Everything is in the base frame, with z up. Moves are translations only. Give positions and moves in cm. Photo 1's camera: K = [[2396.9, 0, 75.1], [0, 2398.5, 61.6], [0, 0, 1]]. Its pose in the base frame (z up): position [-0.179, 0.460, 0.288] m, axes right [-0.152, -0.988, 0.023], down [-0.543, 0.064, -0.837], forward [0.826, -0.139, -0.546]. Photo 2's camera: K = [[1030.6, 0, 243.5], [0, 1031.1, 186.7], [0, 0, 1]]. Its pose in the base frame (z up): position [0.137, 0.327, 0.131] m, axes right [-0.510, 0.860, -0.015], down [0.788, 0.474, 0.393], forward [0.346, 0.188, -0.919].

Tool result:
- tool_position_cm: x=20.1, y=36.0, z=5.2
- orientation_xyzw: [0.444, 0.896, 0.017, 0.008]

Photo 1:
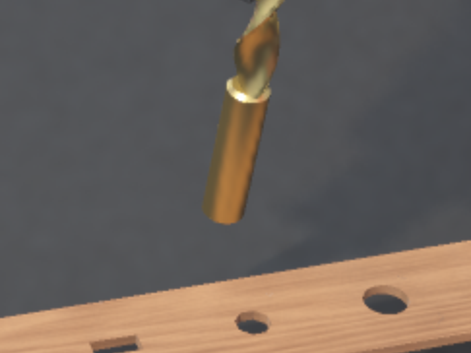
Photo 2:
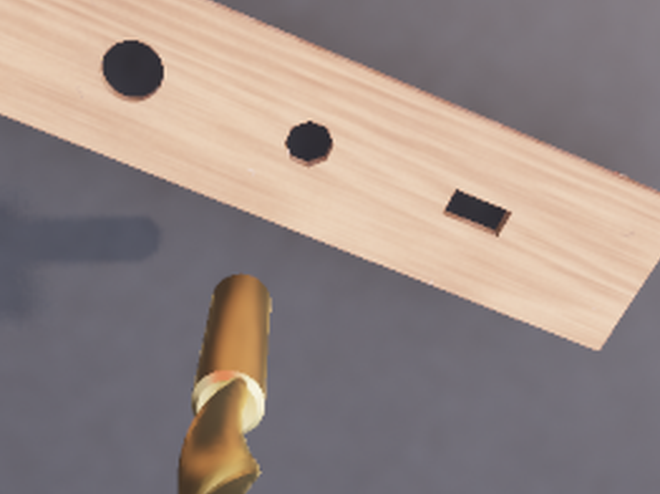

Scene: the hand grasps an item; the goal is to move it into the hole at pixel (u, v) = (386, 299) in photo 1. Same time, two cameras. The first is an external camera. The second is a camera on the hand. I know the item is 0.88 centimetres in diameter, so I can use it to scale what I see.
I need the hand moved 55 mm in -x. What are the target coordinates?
x=14.6, y=36.0, z=5.2
